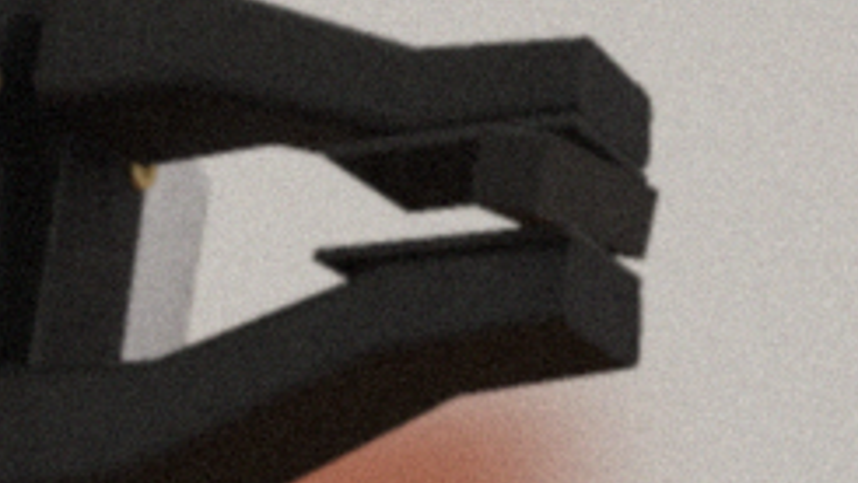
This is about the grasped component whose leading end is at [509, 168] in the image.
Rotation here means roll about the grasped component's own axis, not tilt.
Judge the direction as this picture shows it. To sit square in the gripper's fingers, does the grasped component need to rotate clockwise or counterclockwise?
Counterclockwise
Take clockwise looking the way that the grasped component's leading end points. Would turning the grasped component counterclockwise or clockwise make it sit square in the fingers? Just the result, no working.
Clockwise
